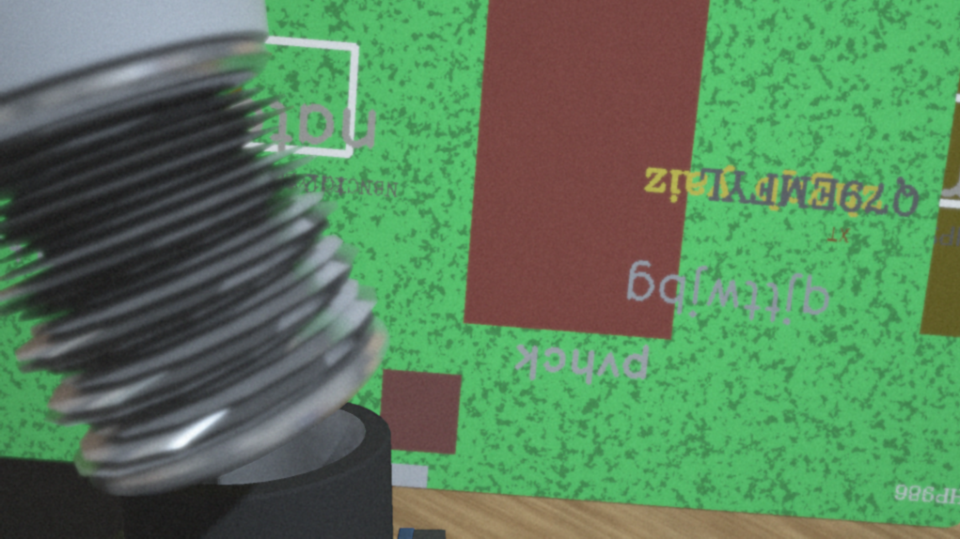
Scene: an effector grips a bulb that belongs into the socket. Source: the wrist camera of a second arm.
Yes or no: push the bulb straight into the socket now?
No. Tilt the bulb's tail end 21 degrees to the right, pivoting on its leading end. Shift the bulb 0.8 mm to the right and 32.8 mm further from the camera. Then guide it straight in.
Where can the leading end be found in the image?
[251, 400]
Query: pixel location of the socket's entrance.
[262, 437]
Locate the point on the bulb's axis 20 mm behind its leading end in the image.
[135, 173]
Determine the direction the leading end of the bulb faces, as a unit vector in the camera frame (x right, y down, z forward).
[0.33, 0.90, 0.29]
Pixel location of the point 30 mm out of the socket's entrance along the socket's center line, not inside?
[249, 210]
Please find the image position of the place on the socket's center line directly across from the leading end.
[255, 318]
